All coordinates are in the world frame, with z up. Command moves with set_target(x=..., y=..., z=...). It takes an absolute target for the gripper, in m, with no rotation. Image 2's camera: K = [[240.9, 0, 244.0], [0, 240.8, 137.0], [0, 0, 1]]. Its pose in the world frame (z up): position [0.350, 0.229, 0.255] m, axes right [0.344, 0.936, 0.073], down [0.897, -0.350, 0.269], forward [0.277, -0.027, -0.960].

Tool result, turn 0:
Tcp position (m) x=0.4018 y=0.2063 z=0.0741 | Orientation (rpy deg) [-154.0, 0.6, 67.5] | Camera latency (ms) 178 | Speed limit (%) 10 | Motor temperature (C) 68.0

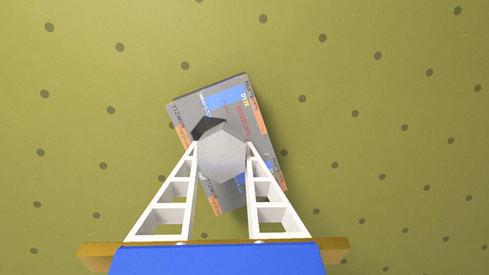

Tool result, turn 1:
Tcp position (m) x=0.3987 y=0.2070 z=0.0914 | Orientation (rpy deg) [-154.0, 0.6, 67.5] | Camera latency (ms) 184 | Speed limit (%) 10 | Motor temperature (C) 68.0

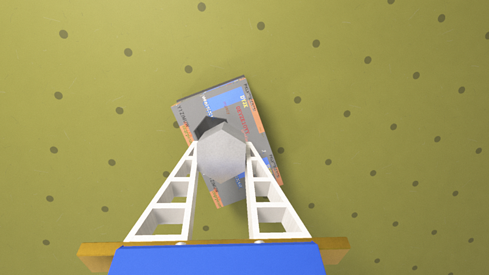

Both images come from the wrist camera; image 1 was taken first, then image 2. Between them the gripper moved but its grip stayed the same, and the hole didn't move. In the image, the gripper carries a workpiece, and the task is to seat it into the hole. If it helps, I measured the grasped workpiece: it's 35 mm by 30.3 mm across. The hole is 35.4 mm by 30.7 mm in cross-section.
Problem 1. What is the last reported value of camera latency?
184 ms
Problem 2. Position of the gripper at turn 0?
x=0.4018 y=0.2063 z=0.0741
